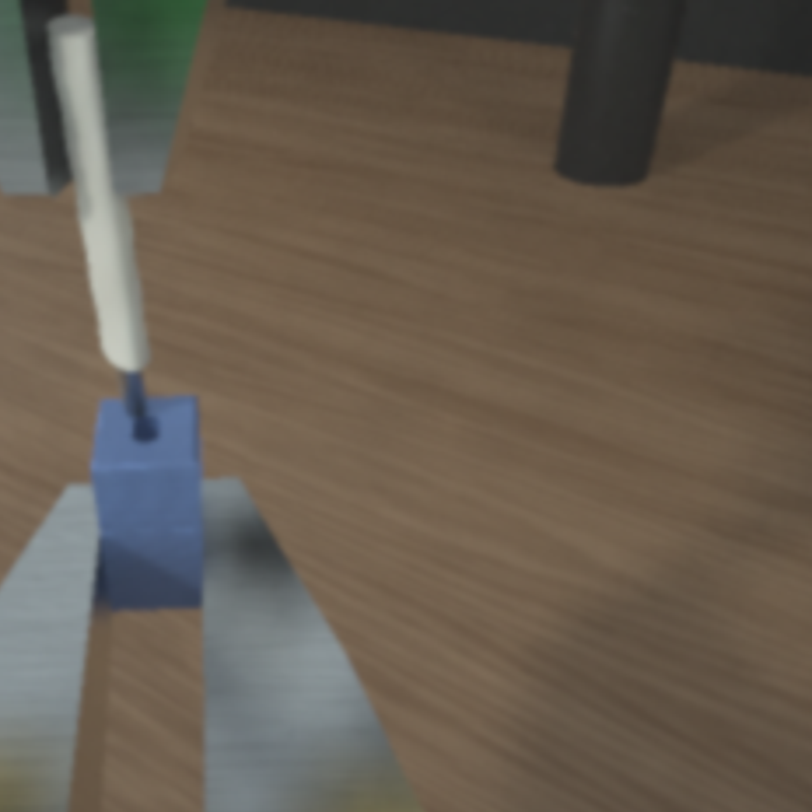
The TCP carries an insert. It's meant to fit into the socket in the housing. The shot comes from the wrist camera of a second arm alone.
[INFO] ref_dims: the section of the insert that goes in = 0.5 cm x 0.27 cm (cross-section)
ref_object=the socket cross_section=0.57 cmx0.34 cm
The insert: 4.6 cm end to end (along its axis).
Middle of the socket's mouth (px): (146, 428)
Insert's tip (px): (135, 408)
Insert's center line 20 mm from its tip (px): (112, 265)
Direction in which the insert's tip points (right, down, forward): [0.09, 0.82, 0.57]
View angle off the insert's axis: 57 degrees
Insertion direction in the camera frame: [0.05, 0.82, 0.57]

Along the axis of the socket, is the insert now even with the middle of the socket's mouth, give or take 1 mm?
Yes
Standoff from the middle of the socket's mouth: 0.2 mm
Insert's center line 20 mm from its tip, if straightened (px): (119, 264)
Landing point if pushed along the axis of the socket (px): (135, 409)

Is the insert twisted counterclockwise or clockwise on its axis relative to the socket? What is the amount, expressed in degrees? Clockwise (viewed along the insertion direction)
Hard to tell from this view: somewhere between 7 degrees counterclockwise and 43 degrees counterclockwise. I'd look again from closer, or from another side.

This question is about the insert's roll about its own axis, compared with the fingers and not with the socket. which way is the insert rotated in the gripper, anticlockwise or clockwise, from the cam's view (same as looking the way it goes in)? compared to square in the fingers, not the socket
anticlockwise

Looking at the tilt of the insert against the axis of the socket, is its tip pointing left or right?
Right

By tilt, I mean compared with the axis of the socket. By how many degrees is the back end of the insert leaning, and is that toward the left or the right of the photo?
2°, toward the left.

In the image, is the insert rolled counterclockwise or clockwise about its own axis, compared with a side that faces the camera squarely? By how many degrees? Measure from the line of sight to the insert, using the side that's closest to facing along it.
Hard to tell from this view: somewhere between 20 degrees clockwise and 15 degrees counterclockwise. I'd look again from closer, or from another side.

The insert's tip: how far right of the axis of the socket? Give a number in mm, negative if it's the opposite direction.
-1.1

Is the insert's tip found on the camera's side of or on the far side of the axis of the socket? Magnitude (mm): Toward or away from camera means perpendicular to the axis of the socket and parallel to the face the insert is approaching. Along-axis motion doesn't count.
4.5 mm to the far side

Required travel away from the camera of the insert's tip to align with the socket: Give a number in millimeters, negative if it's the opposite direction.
-4.5
